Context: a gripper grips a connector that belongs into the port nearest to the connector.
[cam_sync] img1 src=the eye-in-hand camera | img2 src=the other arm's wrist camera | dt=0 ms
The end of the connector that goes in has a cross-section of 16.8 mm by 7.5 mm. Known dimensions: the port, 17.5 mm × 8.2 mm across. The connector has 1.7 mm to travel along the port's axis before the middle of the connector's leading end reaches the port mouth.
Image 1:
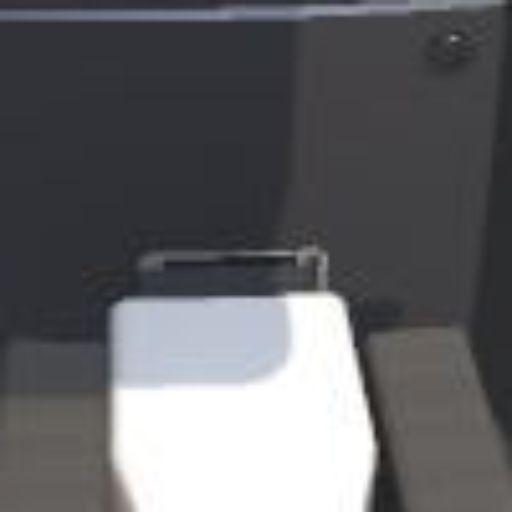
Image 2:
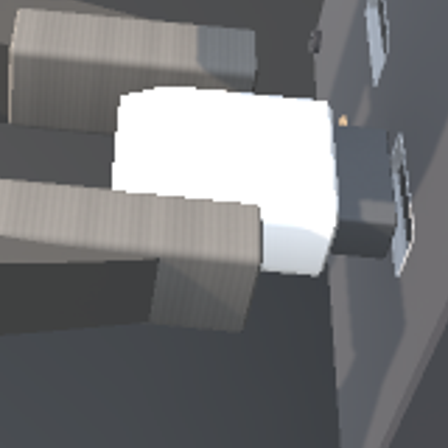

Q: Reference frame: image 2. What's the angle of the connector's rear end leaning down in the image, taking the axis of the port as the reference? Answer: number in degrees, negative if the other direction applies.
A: 0.0
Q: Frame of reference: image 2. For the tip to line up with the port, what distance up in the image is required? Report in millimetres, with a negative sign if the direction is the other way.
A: -1.3
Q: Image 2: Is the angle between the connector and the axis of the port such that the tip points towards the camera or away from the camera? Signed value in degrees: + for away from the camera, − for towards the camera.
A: 0.0
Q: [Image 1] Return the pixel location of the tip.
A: (221, 293)
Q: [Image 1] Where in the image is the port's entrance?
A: (232, 287)
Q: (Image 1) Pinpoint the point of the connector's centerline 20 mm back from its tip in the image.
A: (234, 421)
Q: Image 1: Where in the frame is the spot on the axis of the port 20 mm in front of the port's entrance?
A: (247, 412)
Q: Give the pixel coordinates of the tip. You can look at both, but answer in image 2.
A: (385, 193)
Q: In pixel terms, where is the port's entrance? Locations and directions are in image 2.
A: (398, 204)
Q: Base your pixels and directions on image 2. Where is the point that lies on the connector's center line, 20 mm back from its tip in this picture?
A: (233, 178)
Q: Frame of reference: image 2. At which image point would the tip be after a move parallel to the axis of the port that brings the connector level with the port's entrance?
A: (398, 194)
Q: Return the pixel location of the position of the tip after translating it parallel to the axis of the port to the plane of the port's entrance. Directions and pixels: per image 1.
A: (220, 284)
